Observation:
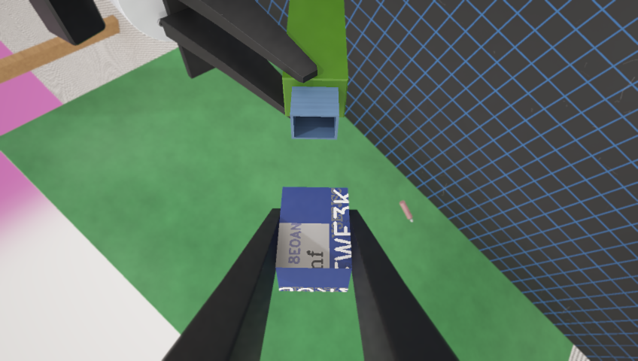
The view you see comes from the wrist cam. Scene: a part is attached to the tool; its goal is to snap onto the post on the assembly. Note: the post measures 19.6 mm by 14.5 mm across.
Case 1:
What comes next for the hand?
Tilt the part's back end 4.1 deg away from the viewer, pivoting on its leading end. Move the part 0.7 mm to the left and 7.3 mm toward the viewer. Then slide it straight on.
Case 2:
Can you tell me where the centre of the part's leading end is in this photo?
(314, 201)
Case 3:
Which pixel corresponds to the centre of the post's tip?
(314, 127)
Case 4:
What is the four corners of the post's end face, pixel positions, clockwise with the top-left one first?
(290, 114), (339, 115), (337, 139), (291, 138)
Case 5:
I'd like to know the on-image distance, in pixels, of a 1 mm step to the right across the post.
2.4
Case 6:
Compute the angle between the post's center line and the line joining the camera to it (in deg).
47.4
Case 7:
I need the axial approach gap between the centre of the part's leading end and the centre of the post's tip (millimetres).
31.4
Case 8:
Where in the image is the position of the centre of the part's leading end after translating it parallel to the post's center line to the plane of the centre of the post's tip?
(315, 139)
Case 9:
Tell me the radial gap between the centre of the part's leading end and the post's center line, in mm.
7.4
